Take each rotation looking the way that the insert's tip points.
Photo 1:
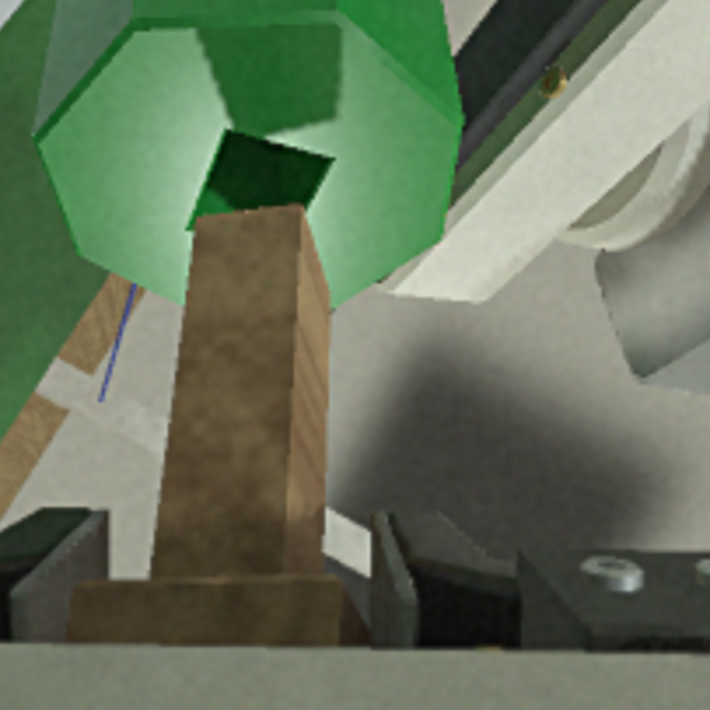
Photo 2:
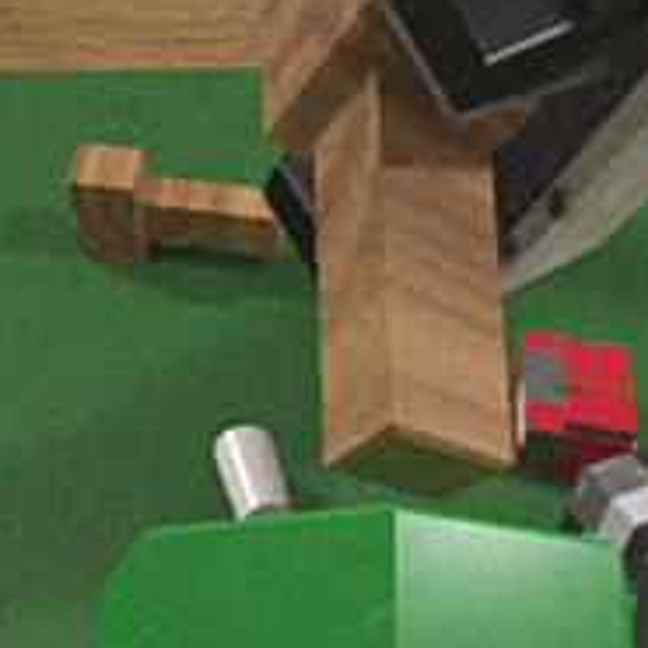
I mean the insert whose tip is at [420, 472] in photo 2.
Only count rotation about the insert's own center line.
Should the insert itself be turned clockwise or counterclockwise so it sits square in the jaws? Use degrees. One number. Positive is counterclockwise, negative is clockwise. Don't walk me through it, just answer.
-12.8
